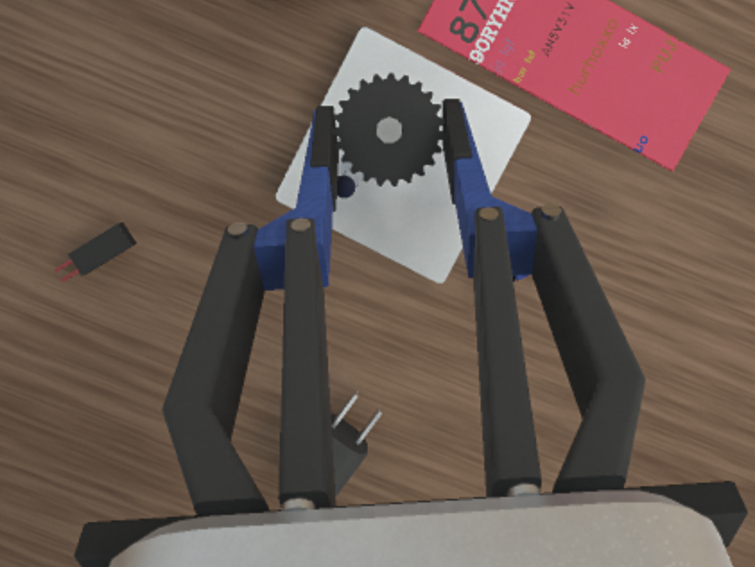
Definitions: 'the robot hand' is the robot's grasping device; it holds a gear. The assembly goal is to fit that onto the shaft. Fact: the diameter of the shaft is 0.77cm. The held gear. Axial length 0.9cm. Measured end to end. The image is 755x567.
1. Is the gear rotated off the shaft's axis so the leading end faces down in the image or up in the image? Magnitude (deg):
0°
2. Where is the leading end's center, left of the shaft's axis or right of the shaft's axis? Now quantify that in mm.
15.0 mm right
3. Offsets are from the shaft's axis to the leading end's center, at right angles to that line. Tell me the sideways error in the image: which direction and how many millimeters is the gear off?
Right, 15.0 mm
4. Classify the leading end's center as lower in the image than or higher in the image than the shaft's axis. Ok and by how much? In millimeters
18.4 mm higher
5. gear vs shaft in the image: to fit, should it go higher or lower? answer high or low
low
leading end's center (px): (389,130)
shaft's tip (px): (344,186)
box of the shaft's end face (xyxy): [332, 175, 355, 198]
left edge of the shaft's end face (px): (332,186)
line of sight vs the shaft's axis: 6°
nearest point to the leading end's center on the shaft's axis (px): (342,188)
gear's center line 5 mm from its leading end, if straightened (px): (389,130)
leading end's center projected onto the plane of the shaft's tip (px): (389,130)
